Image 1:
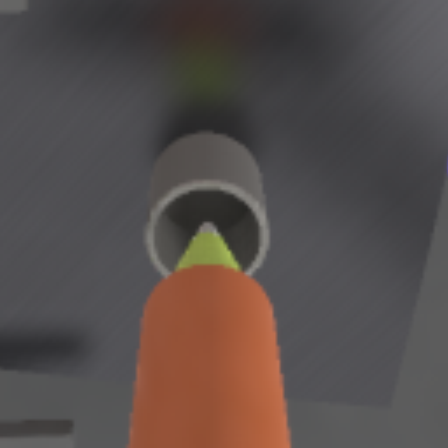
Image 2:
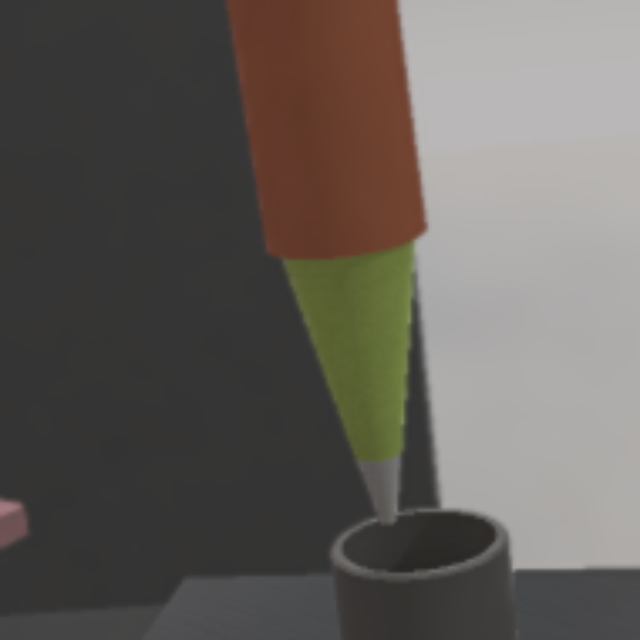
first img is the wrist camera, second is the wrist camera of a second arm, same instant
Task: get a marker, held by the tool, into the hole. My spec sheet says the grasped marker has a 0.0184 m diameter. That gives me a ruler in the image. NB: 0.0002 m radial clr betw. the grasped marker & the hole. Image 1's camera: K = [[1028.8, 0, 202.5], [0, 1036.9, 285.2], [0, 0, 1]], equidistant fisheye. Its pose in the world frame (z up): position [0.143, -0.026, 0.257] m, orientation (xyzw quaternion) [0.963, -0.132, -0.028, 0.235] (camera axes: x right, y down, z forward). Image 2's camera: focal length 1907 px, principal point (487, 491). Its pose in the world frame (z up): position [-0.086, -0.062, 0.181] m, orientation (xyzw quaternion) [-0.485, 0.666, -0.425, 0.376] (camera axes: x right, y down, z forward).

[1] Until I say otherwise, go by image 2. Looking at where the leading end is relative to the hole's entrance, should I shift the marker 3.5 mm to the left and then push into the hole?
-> Not yet. That move goes the wrong way. Move the marker 3.5 mm to the right. Then push it straight in.
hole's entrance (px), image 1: (207, 238)
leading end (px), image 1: (207, 226)
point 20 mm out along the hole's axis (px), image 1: (208, 292)
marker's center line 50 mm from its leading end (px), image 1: (208, 379)
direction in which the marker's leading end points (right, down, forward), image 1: [0.00, -0.44, 0.90]
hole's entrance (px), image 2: (419, 540)
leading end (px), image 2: (388, 521)
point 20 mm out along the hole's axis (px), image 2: (402, 383)
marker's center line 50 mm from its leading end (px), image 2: (328, 106)
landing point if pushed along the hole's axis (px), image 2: (390, 542)
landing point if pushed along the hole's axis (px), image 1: (207, 220)

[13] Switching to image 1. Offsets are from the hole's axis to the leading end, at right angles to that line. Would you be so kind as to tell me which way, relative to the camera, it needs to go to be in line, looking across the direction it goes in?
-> Away from the camera

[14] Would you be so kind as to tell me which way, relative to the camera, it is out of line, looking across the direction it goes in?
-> Toward the camera
